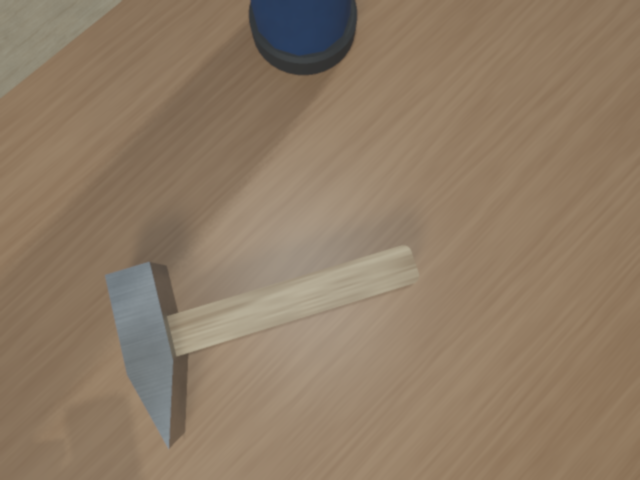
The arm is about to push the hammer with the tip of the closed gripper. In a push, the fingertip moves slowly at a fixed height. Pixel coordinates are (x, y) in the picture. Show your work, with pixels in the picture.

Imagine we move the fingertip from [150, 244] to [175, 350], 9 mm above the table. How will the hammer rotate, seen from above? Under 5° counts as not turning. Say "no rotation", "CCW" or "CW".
Center of mass: [166, 332]
Looking along the push, its line passes 1 mm left of the center of mass.
That leaves almost no lever to turn it.
Answer: no rotation
